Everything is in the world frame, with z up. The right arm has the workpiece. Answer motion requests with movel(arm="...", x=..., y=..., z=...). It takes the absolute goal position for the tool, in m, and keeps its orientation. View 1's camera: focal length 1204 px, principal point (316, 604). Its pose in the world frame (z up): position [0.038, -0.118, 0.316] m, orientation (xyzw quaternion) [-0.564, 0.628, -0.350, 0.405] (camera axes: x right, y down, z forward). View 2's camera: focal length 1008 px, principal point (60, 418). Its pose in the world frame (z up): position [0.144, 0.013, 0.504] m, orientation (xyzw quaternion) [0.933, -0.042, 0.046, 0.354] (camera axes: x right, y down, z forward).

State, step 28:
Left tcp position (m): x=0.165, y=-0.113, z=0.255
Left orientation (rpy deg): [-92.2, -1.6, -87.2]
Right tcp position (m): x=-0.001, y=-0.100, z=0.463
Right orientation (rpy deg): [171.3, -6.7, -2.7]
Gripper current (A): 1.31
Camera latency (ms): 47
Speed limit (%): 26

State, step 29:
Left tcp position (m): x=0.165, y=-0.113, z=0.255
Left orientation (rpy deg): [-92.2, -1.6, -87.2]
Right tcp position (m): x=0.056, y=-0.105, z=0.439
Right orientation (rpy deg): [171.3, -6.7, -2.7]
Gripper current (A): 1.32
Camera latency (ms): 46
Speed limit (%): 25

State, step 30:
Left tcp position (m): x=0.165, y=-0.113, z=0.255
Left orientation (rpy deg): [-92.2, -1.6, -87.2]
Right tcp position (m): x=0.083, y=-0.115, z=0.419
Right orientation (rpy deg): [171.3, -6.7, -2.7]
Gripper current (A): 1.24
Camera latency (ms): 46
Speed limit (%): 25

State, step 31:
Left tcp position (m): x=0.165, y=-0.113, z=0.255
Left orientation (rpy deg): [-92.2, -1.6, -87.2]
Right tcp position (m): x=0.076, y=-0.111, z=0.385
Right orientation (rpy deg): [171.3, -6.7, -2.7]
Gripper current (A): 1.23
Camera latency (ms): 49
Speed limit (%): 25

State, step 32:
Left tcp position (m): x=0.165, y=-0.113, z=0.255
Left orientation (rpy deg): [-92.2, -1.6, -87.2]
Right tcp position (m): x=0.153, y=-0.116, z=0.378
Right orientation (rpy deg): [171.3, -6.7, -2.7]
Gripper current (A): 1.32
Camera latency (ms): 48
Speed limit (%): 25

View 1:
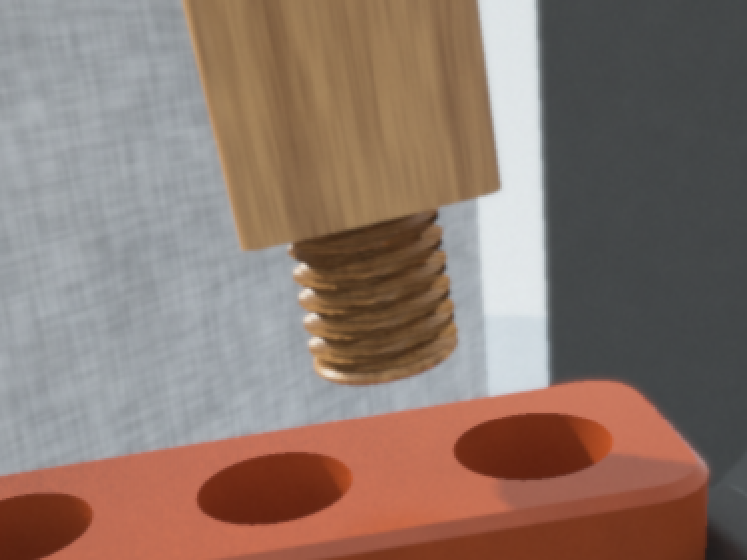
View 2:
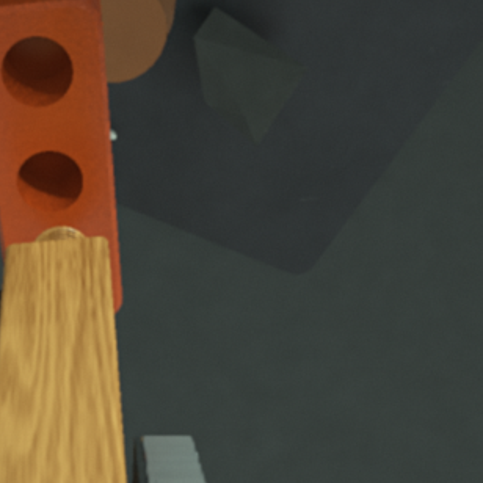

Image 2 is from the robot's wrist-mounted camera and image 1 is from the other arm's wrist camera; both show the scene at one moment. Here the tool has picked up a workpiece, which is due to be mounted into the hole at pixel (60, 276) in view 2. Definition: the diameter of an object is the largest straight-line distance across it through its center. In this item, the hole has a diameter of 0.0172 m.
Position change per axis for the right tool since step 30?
x=0.070, y=-0.001, z=-0.041

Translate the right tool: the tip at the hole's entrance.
movel(arm="right", x=0.154, y=-0.131, z=0.366)
